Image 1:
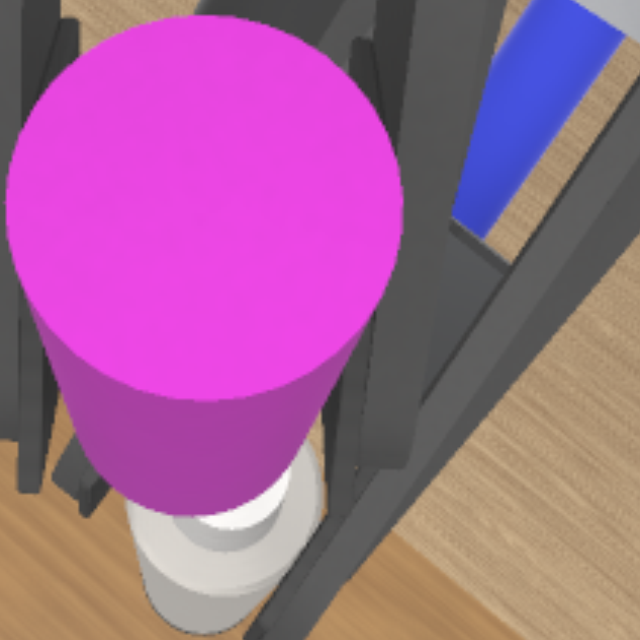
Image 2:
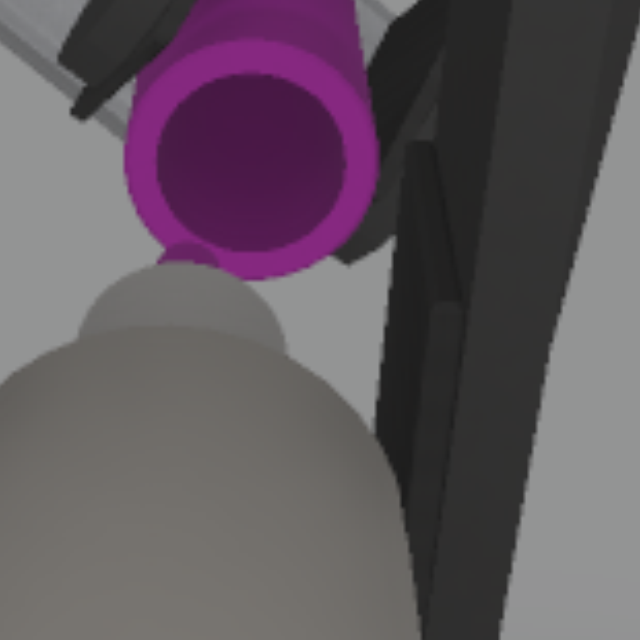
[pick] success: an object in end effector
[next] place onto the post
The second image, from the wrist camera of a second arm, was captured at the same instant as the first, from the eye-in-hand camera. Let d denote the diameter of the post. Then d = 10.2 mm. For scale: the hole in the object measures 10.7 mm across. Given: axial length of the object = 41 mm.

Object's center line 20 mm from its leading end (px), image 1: [195, 322]
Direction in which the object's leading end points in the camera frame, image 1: [0.00, 0.36, 0.93]
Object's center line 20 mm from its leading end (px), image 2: [251, 63]
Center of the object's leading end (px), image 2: [250, 163]
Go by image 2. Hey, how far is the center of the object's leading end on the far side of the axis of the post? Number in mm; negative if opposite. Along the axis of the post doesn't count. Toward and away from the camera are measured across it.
2
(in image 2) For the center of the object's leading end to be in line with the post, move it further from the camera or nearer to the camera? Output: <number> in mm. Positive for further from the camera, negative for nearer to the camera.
-2
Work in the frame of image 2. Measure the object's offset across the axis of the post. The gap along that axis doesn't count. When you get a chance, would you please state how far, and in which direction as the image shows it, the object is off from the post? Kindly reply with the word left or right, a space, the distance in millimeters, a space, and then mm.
right 3 mm
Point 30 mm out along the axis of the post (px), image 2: [202, 86]
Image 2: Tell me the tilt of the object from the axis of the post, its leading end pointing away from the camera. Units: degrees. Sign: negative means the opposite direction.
0
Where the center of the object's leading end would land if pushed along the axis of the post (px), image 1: [187, 442]
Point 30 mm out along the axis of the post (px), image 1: [255, 374]
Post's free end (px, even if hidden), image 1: [235, 449]
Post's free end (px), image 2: [187, 272]
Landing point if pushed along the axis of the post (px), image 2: [249, 308]
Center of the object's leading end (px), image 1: [191, 392]
